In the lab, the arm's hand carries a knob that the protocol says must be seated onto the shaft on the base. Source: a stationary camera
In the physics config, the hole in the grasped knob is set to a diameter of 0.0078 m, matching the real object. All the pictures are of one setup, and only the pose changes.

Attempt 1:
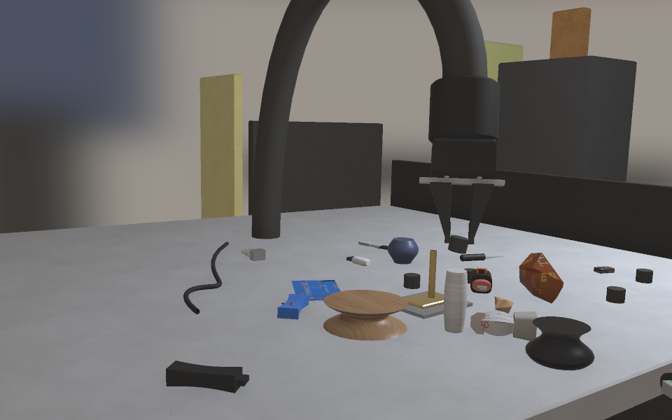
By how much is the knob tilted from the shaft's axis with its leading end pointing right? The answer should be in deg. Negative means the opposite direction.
-10.5
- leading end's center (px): (456, 251)
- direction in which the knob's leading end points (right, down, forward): [-0.20, 0.97, 0.16]
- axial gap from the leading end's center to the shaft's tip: 2 mm

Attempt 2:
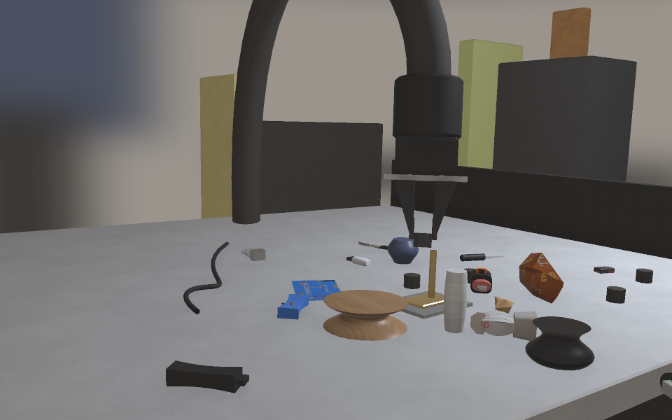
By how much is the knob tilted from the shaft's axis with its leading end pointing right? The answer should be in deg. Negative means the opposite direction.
-0.1
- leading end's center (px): (422, 247)
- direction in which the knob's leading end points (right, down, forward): [-0.05, 1.00, -0.05]
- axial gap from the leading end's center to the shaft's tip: 3 mm

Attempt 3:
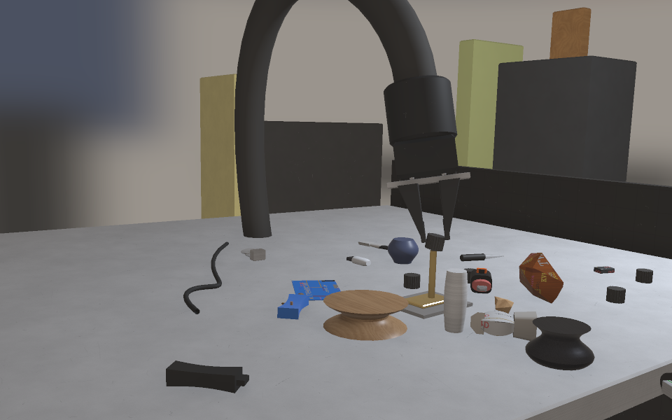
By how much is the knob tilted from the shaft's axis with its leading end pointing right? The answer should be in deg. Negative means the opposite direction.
-9.8
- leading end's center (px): (433, 248)
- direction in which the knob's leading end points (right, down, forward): [-0.19, 0.97, 0.16]
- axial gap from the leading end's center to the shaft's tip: 2 mm

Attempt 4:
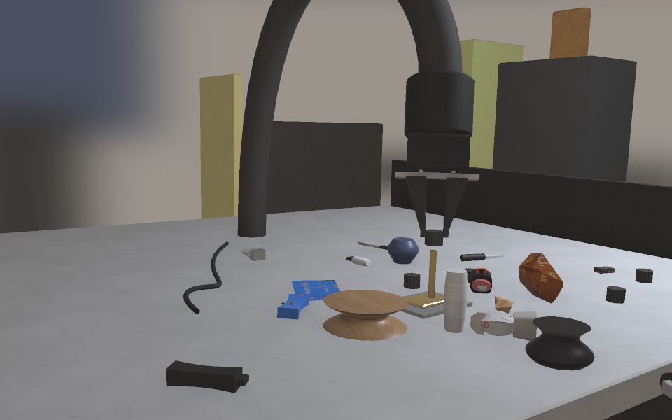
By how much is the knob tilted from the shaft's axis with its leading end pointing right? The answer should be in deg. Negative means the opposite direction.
0.0
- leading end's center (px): (433, 244)
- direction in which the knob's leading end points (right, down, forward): [-0.02, 0.99, 0.15]
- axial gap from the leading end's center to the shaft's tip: 7 mm

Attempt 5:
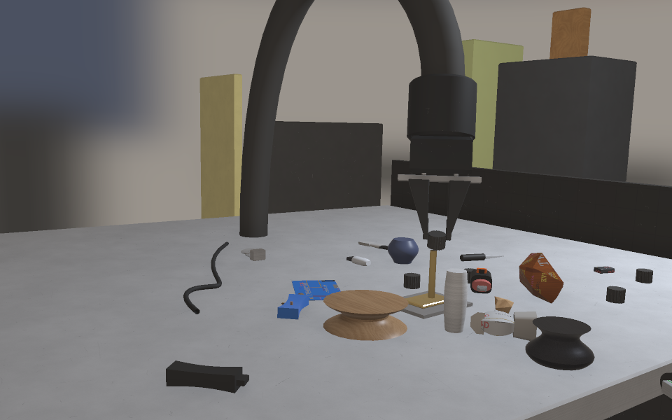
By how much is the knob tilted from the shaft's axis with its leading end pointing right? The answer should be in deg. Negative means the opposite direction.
-2.3
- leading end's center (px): (436, 246)
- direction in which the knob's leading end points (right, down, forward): [-0.03, 0.93, 0.36]
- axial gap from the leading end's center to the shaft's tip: 4 mm

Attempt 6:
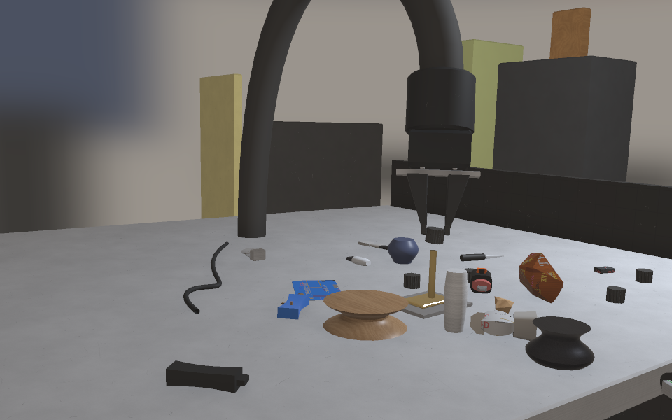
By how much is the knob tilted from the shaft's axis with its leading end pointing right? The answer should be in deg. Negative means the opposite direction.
-5.5
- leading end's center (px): (434, 242)
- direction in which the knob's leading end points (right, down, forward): [-0.11, 0.98, 0.18]
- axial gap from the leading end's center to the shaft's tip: 10 mm

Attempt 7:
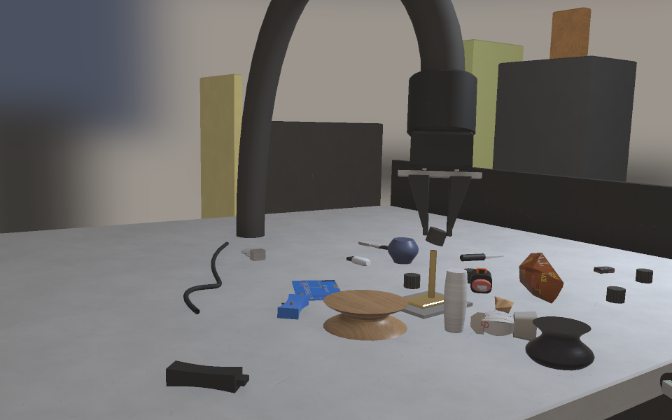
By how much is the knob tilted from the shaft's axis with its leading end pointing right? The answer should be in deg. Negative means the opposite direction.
-17.1
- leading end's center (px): (434, 243)
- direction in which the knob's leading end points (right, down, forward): [-0.31, 0.93, 0.17]
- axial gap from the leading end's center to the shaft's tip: 9 mm

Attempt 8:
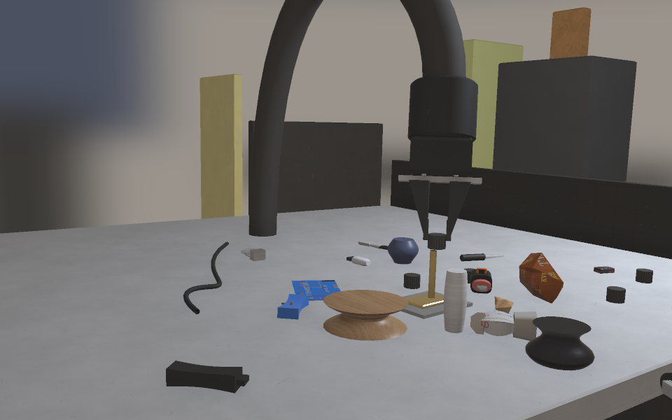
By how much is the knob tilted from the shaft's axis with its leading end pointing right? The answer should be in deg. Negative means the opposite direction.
0.0
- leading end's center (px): (436, 248)
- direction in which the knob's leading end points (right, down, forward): [-0.02, 0.99, 0.15]
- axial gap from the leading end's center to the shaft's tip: 2 mm
